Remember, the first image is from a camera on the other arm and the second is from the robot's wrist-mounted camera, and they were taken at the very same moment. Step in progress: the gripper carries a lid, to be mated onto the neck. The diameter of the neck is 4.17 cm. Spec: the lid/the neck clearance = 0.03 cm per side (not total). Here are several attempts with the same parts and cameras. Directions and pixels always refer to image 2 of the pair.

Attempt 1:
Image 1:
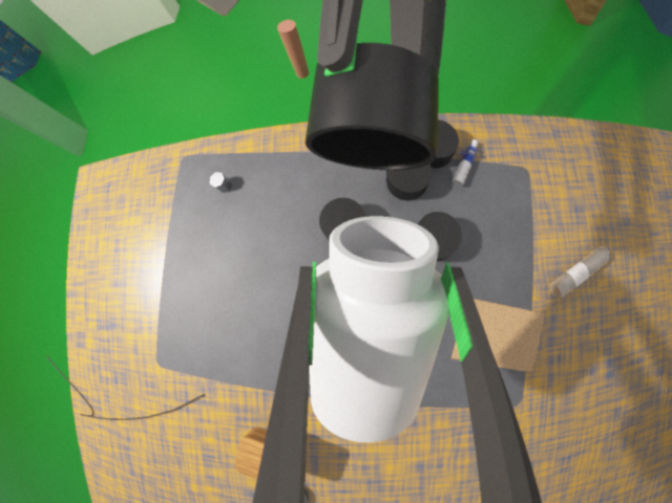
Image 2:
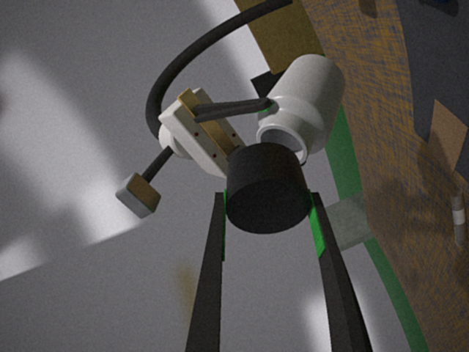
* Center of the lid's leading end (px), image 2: [264, 172]
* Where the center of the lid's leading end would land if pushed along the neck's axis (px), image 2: [283, 139]
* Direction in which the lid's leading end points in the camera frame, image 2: [0.02, -0.67, 0.74]

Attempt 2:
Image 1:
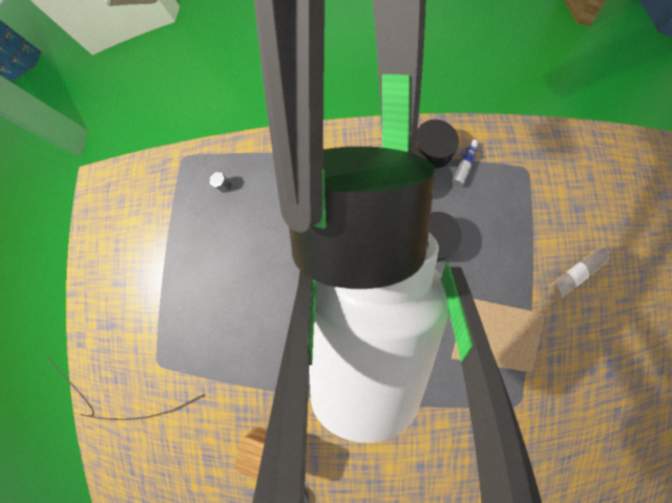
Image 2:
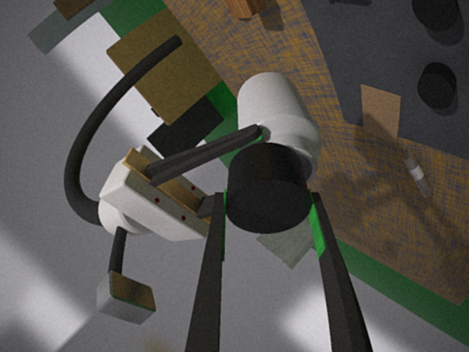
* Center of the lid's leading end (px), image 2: [265, 172]
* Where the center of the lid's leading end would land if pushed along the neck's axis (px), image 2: [265, 170]
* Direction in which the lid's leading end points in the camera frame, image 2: [0.06, -0.69, 0.72]

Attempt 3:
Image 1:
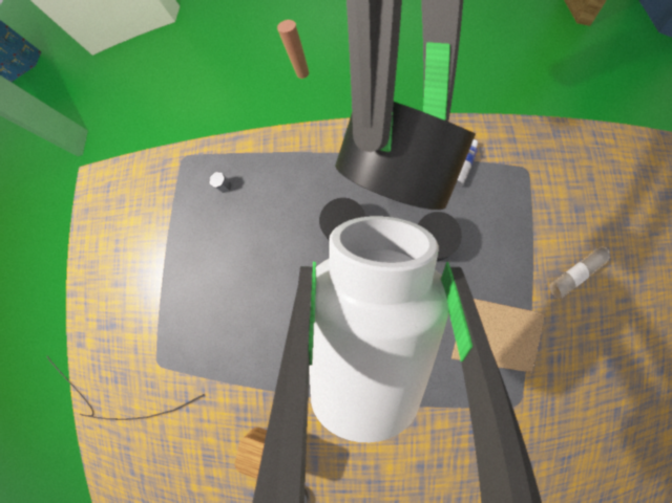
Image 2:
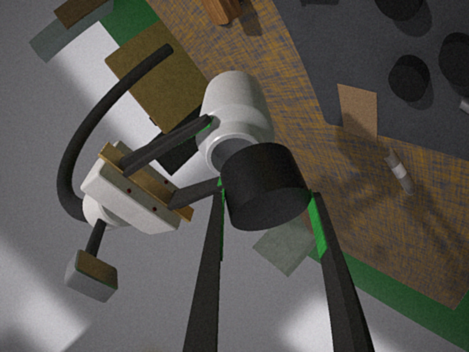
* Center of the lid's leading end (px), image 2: [257, 169]
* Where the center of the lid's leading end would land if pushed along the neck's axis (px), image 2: [255, 152]
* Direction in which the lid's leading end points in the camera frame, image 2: [-0.20, -0.79, 0.59]

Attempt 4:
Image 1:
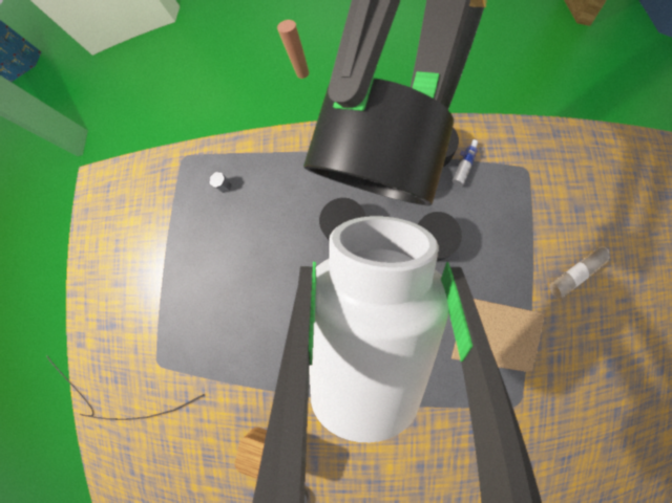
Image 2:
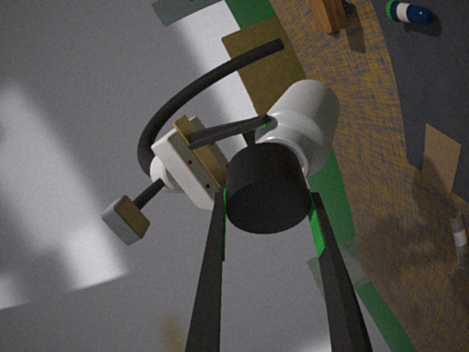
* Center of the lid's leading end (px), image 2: [264, 172]
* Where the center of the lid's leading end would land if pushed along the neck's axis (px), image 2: [275, 154]
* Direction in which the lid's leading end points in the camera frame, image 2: [0.02, -0.67, 0.74]
